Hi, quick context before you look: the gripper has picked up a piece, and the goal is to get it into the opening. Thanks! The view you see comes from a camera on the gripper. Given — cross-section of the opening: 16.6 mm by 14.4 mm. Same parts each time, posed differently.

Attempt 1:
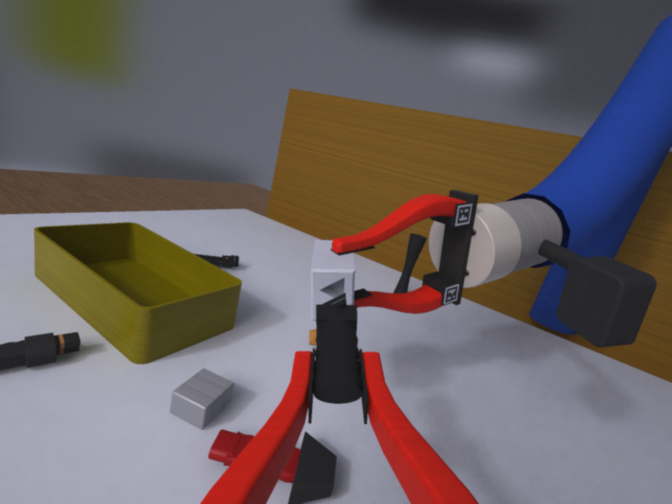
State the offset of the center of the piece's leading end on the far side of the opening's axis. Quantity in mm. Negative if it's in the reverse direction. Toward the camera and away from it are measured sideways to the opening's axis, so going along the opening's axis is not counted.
0
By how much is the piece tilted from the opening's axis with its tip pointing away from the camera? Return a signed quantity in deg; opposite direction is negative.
0
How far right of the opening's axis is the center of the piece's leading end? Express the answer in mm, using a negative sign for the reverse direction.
0
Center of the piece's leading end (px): (336, 305)

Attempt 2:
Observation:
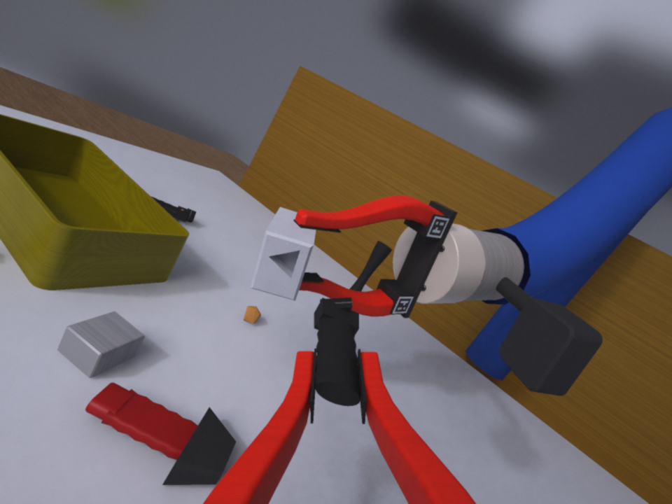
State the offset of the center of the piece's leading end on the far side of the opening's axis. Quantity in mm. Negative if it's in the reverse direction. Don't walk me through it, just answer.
19
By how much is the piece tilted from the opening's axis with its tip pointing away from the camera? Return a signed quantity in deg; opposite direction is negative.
0
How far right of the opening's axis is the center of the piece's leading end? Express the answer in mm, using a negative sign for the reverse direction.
28
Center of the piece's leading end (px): (336, 305)

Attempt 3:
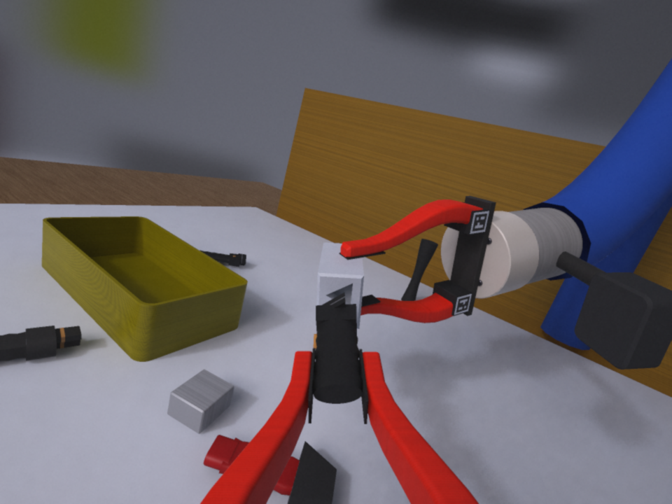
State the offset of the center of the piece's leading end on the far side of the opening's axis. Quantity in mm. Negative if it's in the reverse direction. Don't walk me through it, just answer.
1
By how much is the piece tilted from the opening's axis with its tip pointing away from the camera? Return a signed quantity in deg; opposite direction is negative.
0
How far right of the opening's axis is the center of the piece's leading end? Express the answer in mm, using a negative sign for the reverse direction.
-3
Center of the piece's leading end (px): (336, 305)
